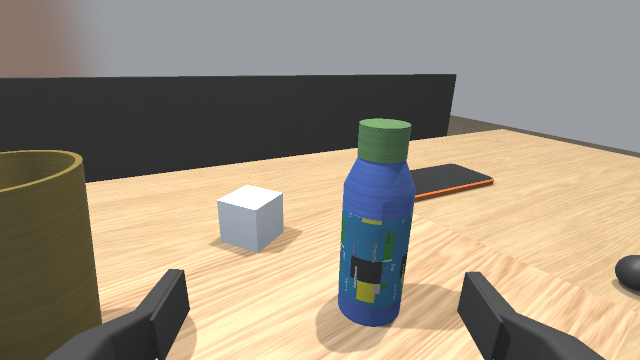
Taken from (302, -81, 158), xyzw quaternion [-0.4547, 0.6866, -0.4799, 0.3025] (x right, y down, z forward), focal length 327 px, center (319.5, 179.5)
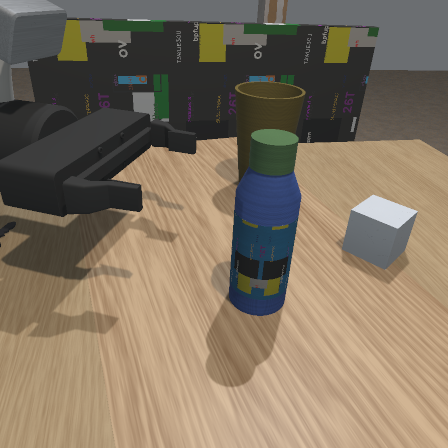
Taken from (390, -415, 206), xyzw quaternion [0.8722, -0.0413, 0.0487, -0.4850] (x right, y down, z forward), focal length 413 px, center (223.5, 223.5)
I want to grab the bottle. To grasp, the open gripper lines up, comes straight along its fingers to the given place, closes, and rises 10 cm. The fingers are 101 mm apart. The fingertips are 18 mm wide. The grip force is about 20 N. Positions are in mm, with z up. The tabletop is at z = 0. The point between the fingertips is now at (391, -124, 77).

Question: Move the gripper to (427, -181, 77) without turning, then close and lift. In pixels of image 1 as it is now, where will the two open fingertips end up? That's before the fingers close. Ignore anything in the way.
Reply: (299, 220) and (489, 222)

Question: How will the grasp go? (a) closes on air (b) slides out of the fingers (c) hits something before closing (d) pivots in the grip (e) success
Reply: a

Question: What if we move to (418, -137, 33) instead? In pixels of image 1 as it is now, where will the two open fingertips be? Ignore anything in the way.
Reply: (222, 321) and (423, 322)

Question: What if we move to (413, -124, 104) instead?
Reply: (175, 199) and (430, 202)

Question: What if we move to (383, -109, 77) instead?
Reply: (139, 316) and (445, 318)

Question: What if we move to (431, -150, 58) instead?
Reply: (241, 258) and (433, 260)

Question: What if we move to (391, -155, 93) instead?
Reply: (268, 233) and (527, 236)

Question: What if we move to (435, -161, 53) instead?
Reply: (260, 258) and (442, 260)

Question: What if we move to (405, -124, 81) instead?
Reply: (183, 257) and (435, 259)

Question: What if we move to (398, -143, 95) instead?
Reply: (232, 228) and (491, 231)
